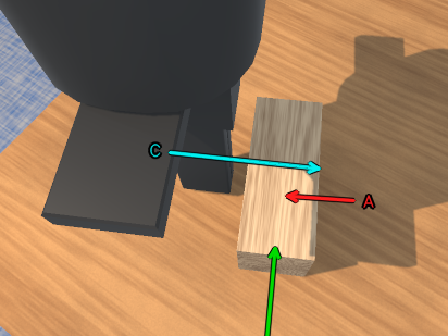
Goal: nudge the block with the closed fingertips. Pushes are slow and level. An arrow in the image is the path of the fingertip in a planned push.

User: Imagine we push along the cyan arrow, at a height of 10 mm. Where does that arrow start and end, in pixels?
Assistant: From (170, 152) to (318, 168)

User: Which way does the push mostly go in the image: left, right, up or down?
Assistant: right

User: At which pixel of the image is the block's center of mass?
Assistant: (280, 186)

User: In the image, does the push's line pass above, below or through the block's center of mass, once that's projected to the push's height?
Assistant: Above it

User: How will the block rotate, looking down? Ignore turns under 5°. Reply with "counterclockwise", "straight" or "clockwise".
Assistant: clockwise
